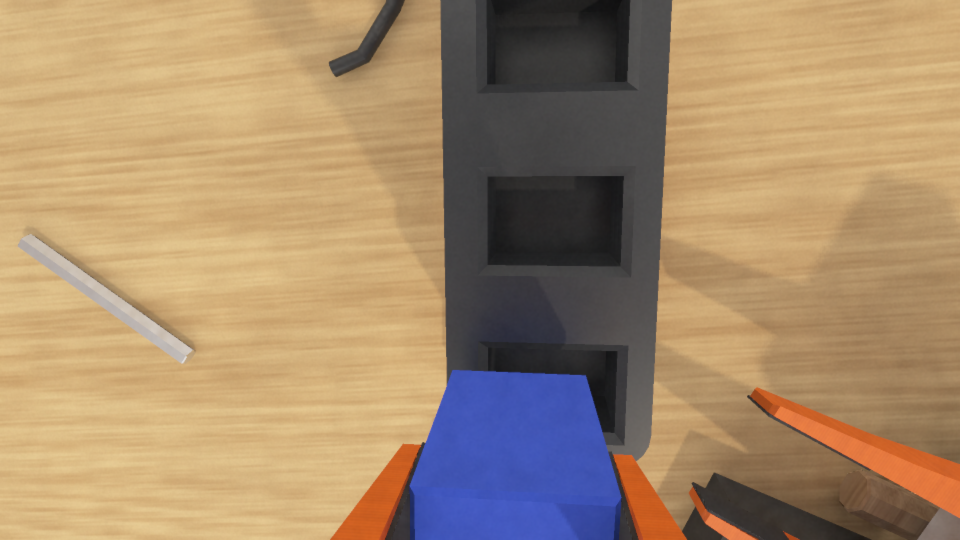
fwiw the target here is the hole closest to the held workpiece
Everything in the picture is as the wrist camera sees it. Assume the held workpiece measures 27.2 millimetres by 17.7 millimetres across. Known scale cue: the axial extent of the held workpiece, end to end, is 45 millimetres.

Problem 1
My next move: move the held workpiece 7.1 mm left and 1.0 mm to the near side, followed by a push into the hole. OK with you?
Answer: No. That move goes the wrong way. Move the held workpiece 7.1 mm right and 1.0 mm to the near side. Then push it straight in.
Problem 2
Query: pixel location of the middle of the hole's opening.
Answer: (551, 393)
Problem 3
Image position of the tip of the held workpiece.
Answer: (517, 411)
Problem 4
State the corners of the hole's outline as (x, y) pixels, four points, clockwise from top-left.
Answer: (487, 350), (618, 354), (615, 436), (487, 431)
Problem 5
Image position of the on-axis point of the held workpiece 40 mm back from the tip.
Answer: (513, 531)
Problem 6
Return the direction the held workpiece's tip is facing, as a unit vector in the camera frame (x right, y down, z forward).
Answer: [0.07, -0.17, 0.98]
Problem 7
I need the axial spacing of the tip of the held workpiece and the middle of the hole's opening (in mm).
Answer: 8.7 mm
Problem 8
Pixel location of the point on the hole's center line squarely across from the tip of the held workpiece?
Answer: (551, 409)
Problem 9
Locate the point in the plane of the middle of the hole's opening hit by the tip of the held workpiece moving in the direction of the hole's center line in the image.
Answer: (519, 395)
